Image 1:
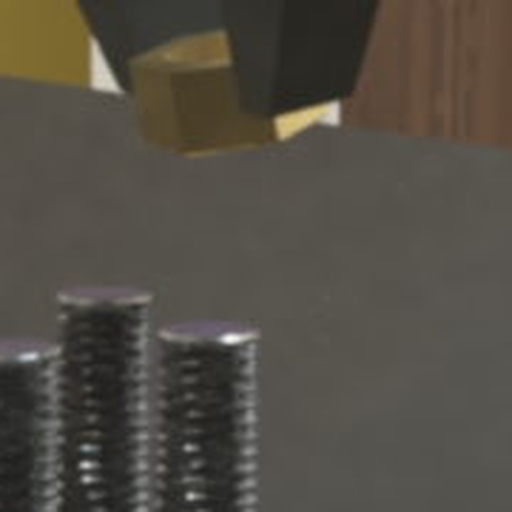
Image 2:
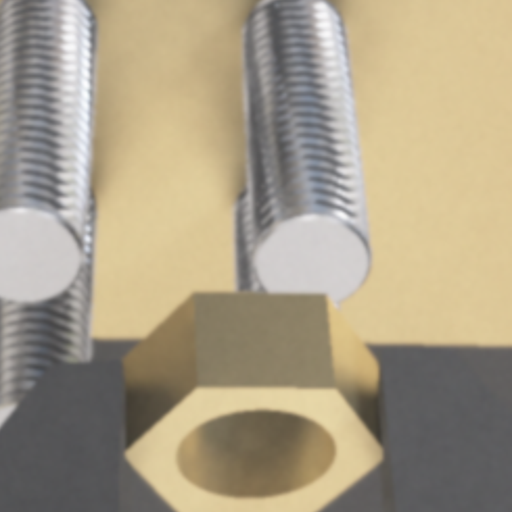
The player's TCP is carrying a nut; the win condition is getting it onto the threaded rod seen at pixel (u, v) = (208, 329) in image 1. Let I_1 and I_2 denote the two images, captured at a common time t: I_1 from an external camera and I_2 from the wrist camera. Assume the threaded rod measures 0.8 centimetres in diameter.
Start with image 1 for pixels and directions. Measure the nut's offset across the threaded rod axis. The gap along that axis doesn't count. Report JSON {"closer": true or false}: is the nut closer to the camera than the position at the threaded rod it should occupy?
{"closer": false}

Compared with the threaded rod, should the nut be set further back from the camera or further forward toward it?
Further forward

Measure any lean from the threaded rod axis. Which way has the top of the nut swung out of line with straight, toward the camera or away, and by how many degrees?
Toward the camera, 8.2°

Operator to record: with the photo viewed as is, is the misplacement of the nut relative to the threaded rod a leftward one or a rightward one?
Rightward

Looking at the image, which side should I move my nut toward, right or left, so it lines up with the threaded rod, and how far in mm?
Left, 1.9 mm

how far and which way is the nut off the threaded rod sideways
1.9 mm right

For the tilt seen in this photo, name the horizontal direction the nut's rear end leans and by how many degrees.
Left, 10.6°

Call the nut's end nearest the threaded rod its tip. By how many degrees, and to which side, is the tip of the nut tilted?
10.6° to the right

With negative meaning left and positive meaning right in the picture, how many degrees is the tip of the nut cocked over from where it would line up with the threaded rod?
10.6°
